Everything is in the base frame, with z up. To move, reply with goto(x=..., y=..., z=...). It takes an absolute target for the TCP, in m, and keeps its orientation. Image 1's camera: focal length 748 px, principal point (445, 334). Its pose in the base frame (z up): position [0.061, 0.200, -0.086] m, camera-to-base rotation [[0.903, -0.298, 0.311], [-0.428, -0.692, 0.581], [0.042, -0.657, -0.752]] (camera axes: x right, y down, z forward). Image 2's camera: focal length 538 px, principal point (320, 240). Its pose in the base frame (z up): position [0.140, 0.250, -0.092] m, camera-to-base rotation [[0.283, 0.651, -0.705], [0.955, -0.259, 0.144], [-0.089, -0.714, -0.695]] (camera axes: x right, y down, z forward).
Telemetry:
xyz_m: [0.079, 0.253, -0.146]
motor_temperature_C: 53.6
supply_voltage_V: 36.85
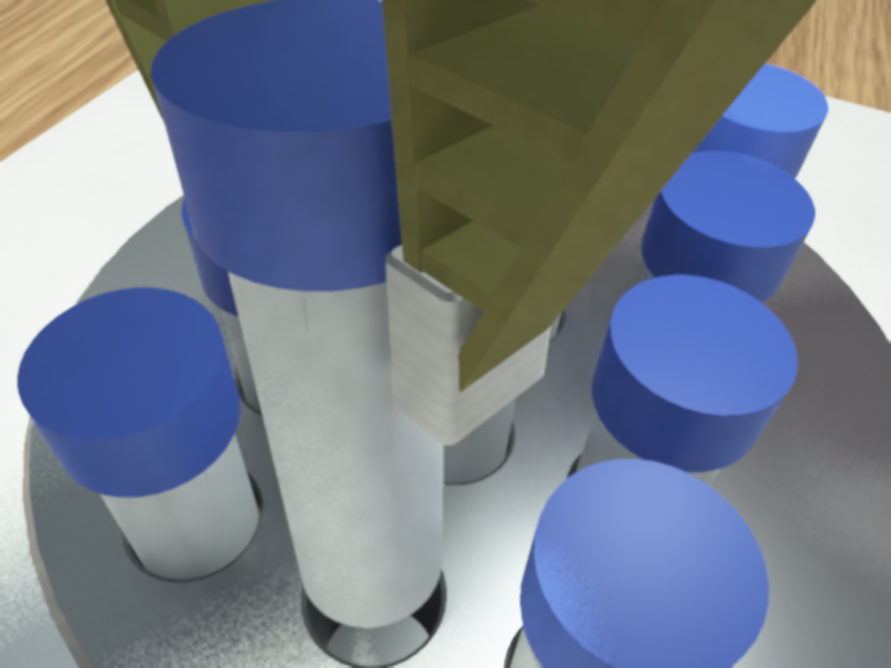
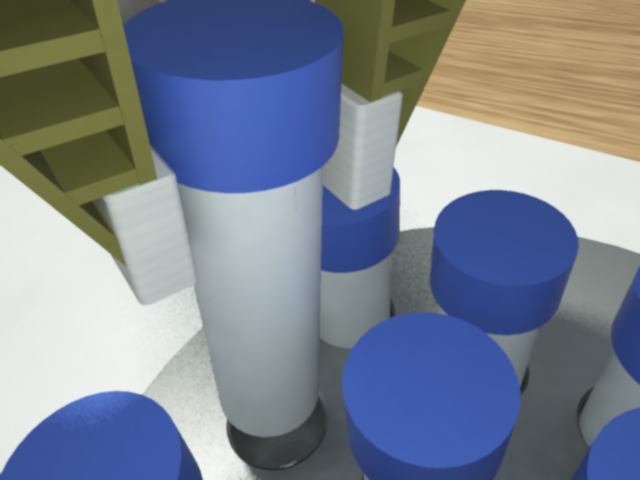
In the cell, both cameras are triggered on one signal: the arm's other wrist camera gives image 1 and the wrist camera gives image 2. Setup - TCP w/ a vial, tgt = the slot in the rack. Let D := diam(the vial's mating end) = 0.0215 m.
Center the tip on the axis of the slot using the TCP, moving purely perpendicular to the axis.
goto(x=0.079, y=0.253, z=-0.146)
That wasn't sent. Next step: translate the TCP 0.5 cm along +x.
goto(x=0.084, y=0.253, z=-0.146)
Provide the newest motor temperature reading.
53.6 C
